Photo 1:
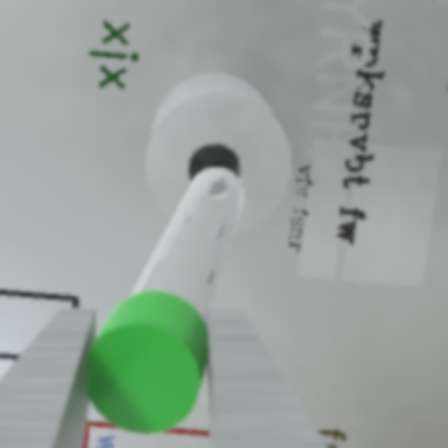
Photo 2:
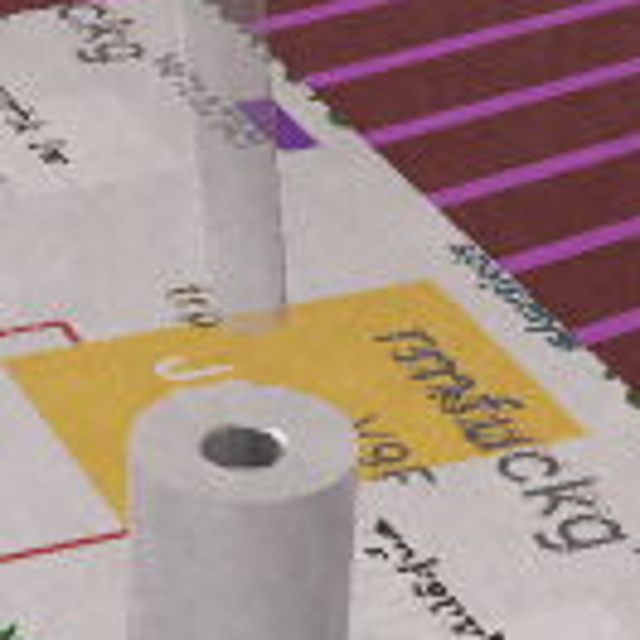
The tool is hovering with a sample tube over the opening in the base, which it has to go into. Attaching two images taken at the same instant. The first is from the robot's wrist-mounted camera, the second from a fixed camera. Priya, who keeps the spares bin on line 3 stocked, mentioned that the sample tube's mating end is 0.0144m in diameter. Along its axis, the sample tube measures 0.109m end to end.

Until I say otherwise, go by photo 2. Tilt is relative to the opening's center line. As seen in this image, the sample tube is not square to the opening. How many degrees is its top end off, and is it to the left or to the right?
6 degrees, to the left
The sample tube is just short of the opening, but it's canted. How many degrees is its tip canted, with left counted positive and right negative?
-6°
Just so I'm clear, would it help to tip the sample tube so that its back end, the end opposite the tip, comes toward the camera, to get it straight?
No
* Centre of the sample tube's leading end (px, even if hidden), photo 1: (217, 193)
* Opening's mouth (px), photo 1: (214, 170)
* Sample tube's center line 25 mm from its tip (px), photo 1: (206, 219)
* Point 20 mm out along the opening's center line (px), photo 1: (216, 185)
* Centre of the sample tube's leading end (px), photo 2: (248, 317)
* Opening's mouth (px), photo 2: (242, 446)
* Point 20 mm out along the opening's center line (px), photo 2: (246, 350)
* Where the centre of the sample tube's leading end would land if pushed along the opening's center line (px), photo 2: (244, 447)
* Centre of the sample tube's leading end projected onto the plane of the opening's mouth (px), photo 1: (214, 171)
